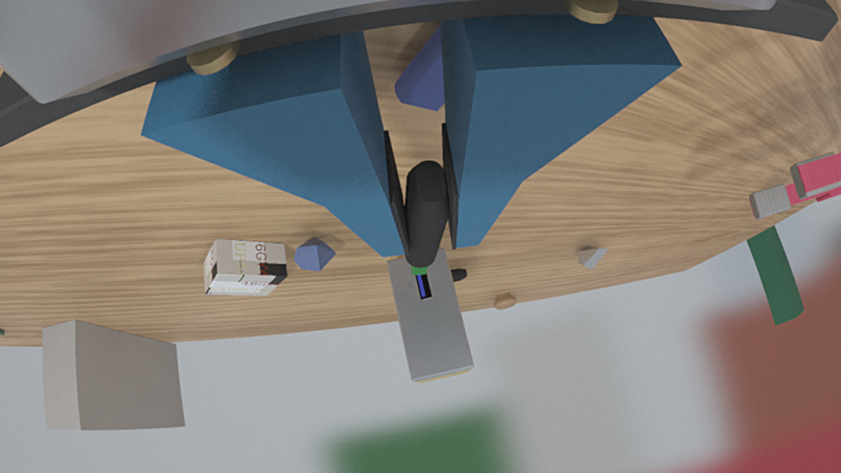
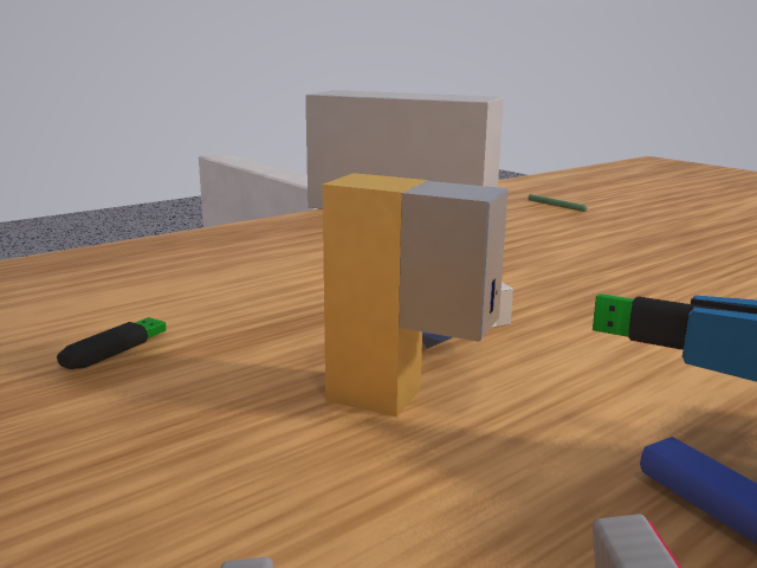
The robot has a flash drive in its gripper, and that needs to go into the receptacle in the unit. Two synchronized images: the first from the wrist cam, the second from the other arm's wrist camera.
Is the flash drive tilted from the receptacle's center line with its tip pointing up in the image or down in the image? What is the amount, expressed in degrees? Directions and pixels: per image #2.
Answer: up, 1 deg
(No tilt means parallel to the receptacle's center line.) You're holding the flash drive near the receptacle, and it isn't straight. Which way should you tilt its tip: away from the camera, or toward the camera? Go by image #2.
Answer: toward
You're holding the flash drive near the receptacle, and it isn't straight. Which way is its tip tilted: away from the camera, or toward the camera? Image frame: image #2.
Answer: away
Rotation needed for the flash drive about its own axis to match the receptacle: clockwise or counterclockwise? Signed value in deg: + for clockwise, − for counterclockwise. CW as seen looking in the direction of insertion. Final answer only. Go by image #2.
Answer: -6
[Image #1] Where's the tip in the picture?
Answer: (416, 256)
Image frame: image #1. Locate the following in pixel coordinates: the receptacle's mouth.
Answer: (423, 283)
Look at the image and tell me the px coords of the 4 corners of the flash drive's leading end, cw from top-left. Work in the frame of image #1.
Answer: (407, 239), (421, 238), (426, 274), (411, 275)
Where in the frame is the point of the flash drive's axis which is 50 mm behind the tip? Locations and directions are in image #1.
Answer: (430, 182)
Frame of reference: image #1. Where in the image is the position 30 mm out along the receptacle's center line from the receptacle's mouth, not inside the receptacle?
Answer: (417, 261)
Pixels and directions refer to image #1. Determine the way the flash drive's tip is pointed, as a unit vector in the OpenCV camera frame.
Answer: [-0.06, 0.35, 0.94]
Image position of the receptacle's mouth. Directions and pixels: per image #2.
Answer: (492, 296)
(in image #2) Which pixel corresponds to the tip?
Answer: (595, 311)
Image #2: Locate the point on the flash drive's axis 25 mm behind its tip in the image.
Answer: (674, 325)
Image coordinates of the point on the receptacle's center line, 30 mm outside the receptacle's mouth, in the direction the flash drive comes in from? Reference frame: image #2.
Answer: (579, 309)
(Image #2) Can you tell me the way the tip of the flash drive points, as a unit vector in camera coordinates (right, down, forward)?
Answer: [-0.86, -0.15, 0.50]
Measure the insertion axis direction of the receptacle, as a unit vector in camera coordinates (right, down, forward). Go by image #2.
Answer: [-0.91, -0.14, 0.38]
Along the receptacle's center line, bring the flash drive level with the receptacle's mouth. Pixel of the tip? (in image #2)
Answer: (492, 296)
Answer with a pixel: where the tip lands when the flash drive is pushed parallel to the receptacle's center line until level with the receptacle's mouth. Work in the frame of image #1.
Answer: (423, 283)
